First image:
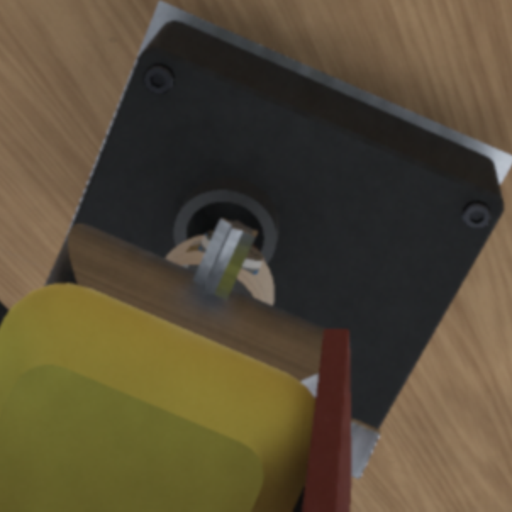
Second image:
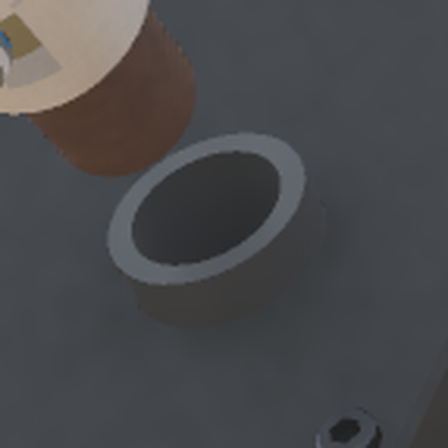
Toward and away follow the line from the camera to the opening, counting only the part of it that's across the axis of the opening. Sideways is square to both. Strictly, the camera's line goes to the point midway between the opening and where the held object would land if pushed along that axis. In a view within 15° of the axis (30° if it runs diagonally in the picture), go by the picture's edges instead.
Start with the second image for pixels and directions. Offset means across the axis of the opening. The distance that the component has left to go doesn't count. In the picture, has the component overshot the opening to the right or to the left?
It has overshot to the left.
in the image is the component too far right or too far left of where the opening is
too far left
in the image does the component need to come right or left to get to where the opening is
right
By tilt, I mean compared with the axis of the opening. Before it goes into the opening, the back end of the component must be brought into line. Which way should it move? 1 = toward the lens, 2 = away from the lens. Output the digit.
2
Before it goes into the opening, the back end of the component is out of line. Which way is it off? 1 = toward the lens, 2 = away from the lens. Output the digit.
1
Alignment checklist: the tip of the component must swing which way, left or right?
left
